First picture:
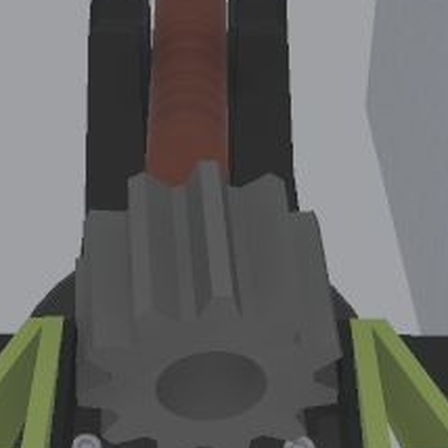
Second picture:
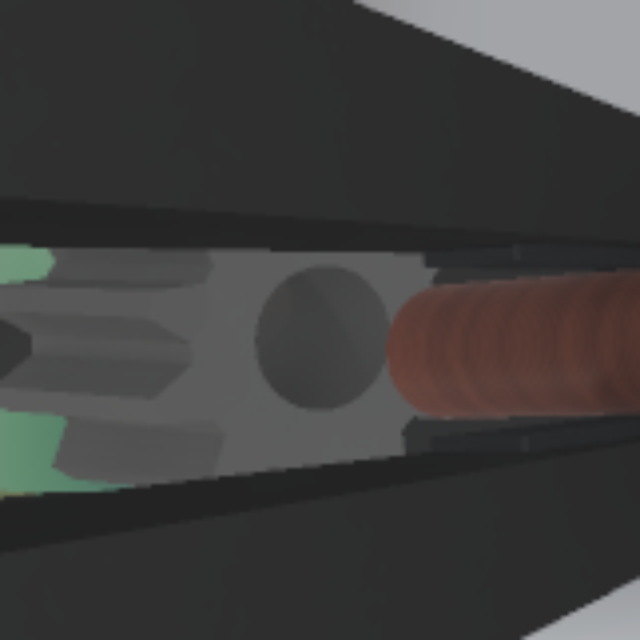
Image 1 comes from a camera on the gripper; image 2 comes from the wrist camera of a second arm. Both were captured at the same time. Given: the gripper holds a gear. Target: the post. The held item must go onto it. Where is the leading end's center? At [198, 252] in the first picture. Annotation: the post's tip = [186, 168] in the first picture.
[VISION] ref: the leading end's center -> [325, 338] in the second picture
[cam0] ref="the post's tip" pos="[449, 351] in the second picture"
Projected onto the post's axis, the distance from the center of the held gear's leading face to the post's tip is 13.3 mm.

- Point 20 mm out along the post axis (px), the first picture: [183, 299]
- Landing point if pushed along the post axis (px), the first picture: [199, 168]
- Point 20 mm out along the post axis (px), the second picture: [270, 360]
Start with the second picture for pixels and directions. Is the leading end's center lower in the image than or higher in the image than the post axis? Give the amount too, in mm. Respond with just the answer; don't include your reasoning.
1.4 mm higher
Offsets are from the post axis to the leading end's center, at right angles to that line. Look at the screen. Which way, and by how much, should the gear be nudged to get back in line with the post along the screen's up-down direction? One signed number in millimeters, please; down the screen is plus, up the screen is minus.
+1.4 mm
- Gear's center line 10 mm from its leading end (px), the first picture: [206, 330]
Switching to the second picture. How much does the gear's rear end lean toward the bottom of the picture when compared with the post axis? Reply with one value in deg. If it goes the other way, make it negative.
-4
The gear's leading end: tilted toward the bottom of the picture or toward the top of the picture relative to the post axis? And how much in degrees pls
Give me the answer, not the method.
4° down
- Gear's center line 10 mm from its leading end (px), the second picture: [230, 333]
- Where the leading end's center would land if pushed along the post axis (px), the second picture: [448, 330]
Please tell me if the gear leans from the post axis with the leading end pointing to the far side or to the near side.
Far side
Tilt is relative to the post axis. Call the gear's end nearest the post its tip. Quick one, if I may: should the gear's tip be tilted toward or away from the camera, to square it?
Toward
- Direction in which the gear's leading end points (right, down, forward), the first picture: [-0.07, -0.76, 0.65]
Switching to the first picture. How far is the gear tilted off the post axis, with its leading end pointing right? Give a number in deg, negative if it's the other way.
-4
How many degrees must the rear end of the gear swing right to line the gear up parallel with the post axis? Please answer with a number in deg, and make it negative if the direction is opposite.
-4
